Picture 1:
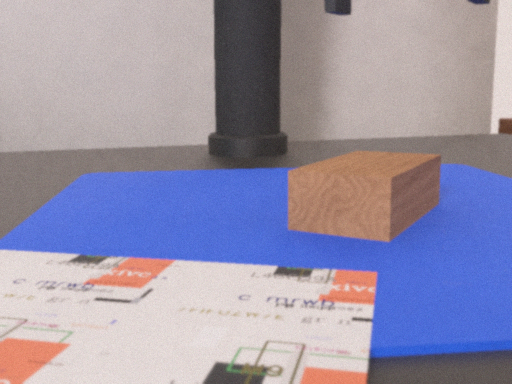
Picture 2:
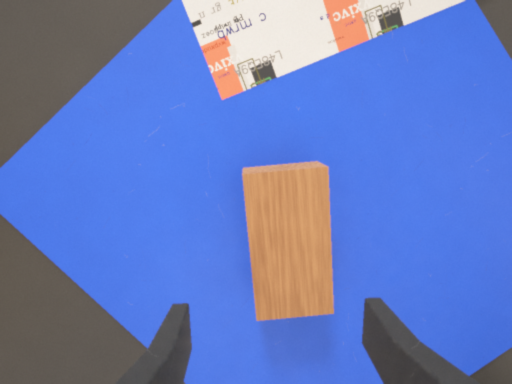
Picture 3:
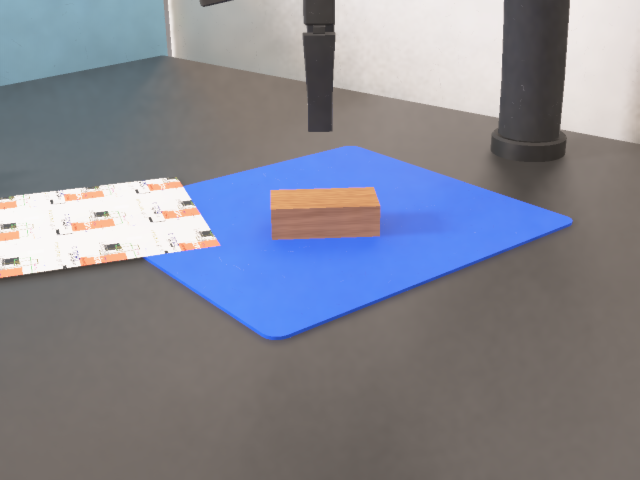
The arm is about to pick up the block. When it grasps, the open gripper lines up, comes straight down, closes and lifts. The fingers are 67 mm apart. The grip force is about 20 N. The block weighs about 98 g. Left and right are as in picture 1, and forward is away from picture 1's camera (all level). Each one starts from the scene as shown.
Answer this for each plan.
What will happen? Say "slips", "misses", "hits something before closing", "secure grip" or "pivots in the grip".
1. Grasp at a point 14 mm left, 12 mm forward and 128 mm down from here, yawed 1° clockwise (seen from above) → hits something before closing
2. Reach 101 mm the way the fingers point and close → hits something before closing
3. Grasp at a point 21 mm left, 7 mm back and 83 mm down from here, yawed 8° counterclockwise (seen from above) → secure grip
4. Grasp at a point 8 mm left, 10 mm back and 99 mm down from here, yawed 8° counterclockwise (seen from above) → hits something before closing
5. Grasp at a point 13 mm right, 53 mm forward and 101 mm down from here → secure grip
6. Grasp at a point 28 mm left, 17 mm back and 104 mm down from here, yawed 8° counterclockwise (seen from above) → secure grip
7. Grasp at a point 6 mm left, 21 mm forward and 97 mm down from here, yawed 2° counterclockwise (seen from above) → secure grip
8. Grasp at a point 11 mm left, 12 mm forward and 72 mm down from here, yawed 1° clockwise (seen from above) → misses
